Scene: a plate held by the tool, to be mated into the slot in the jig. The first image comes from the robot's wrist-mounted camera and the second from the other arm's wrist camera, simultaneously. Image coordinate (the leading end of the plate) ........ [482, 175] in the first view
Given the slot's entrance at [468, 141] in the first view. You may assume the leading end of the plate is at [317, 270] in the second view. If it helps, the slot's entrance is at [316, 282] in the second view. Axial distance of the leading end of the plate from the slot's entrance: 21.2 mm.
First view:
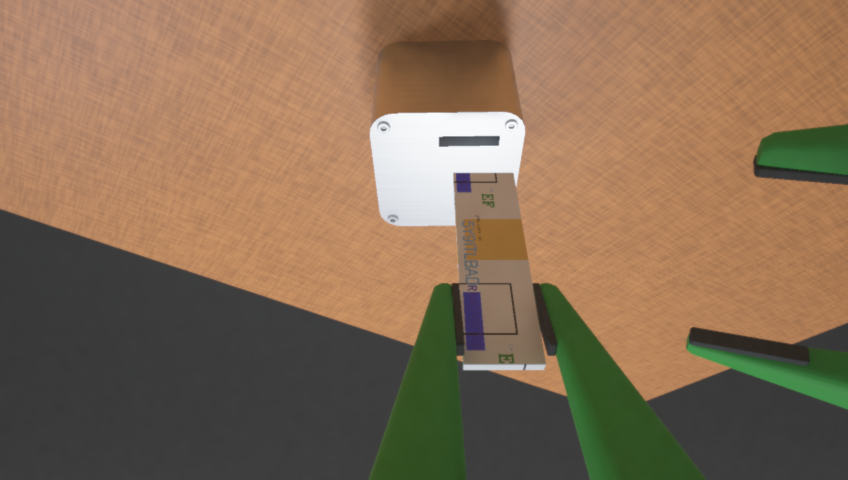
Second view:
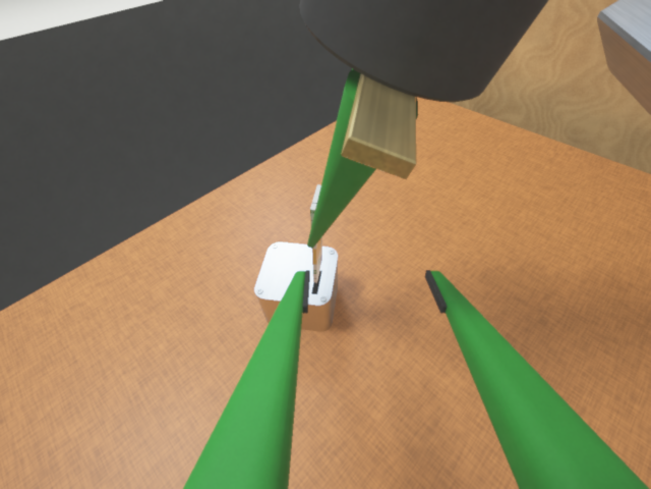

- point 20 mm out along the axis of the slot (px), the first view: [471, 178]
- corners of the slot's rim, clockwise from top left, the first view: [438, 136], [500, 135], [499, 145], [438, 146]
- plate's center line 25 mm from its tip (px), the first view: [488, 227]
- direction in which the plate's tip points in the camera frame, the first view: [0.00, -0.75, 0.66]
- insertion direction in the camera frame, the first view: [0.00, -0.78, 0.63]
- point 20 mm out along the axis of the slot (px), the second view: [315, 267]
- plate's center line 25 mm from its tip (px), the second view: [317, 250]
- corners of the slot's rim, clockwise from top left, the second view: [316, 269], [322, 270], [317, 294], [311, 294]
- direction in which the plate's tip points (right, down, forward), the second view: [-0.01, 0.63, 0.77]
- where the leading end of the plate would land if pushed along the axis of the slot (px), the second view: [319, 286]
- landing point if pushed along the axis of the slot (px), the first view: [478, 135]
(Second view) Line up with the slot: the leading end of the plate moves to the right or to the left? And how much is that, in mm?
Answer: 1.7 mm left
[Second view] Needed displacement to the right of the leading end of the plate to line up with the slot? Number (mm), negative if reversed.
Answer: -1.7
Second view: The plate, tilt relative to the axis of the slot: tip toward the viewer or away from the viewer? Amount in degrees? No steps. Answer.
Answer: 1° away
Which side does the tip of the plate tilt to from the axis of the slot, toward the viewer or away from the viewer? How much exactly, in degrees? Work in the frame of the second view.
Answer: 1° away
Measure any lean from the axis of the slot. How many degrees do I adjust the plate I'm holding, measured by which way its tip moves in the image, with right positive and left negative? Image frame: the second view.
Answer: 2°
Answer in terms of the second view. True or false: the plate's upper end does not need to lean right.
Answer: true
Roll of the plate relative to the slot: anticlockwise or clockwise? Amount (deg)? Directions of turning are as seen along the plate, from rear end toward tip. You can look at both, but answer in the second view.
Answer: 1° clockwise
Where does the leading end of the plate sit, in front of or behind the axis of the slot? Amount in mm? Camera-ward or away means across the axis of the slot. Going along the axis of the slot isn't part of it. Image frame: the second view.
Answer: 4.2 mm in front
